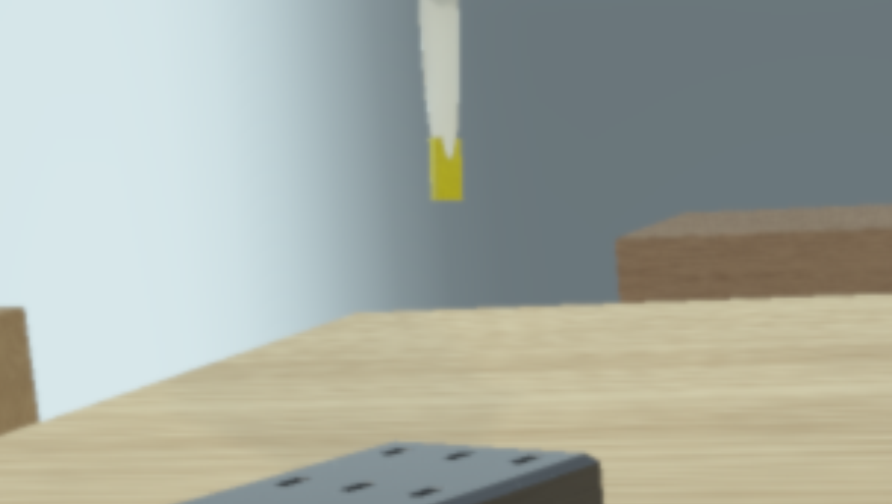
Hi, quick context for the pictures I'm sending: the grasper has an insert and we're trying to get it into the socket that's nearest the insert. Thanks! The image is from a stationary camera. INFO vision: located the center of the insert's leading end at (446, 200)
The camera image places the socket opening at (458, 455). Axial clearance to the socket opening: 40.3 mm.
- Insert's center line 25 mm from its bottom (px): (440, 33)
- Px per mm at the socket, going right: 6.4
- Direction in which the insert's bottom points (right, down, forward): [0.02, 0.99, 0.10]
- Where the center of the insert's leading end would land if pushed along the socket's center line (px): (469, 459)

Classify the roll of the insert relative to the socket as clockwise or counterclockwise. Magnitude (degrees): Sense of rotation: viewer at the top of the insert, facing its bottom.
Can't tell exactly from this view: probably between 12 degrees clockwise and 28 degrees counterclockwise. A closer look or another angle would help.

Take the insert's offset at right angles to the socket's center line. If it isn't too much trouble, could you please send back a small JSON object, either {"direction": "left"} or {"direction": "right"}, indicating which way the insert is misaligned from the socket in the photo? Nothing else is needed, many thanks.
{"direction": "right"}

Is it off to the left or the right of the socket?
right

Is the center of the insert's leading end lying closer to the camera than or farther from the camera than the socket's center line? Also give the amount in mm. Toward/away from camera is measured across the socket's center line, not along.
Unclear from this view: somewhere between 12.0 mm closer and 1.0 mm closer. A closer look or another angle would help.

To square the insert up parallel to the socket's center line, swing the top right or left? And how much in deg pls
Left, 3 degrees
